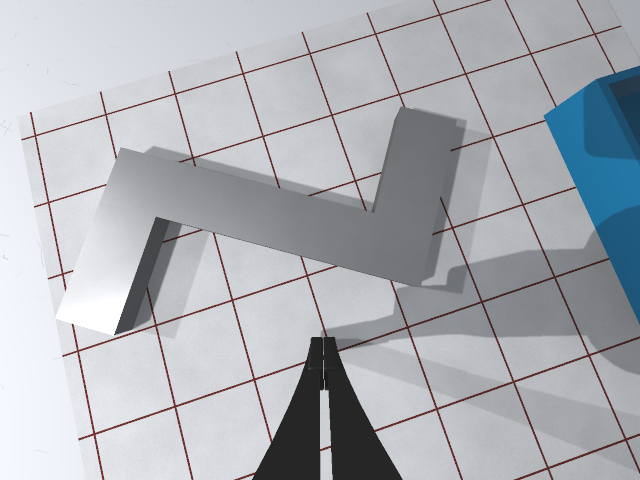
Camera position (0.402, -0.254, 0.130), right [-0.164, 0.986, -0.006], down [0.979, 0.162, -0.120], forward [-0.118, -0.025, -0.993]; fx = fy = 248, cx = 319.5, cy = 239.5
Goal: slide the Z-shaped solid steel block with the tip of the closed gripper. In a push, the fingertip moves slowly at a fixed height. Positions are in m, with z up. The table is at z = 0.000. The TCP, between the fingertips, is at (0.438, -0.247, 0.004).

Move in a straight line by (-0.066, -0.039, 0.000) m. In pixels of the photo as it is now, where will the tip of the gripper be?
(269, 202)

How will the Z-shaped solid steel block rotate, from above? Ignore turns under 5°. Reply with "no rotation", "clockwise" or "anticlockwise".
anticlockwise

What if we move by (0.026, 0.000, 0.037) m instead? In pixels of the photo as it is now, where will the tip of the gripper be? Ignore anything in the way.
(310, 464)
